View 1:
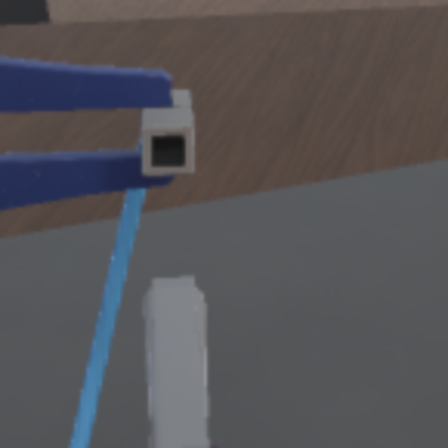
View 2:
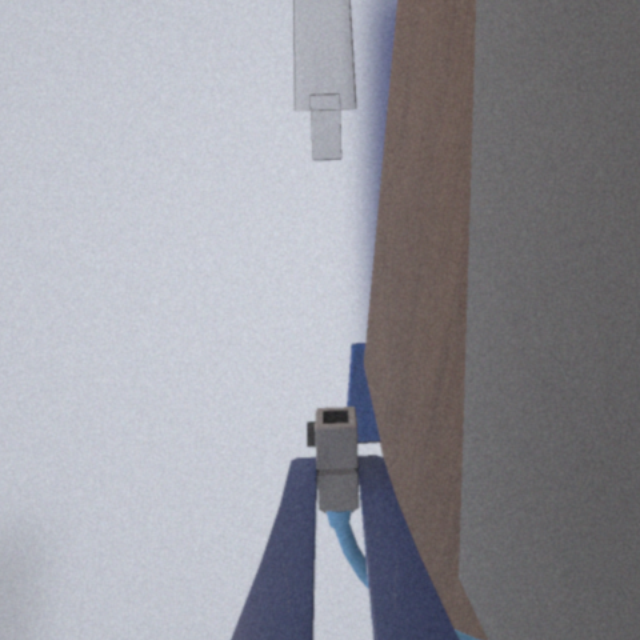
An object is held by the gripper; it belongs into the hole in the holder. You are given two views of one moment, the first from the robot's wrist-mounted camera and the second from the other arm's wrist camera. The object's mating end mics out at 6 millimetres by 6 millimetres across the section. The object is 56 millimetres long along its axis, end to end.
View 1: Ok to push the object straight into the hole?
Yes. It's lined up and straight, so guide it straight in.

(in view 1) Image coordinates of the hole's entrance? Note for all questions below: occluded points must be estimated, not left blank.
[168, 151]

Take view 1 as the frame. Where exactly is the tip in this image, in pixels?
[174, 296]

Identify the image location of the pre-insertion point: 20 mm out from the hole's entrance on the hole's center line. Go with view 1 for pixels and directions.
[169, 190]

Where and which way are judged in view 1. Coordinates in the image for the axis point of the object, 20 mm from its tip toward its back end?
[176, 368]

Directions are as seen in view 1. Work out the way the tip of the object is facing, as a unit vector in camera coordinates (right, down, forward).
[-0.01, -0.28, 0.96]

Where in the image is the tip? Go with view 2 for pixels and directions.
[327, 159]

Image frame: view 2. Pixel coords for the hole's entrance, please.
[335, 416]

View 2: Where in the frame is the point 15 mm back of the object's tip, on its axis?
[324, 83]

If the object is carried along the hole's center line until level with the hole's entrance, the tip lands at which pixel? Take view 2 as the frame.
[335, 416]

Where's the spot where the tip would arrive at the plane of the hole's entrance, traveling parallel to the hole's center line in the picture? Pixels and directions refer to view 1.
[168, 151]
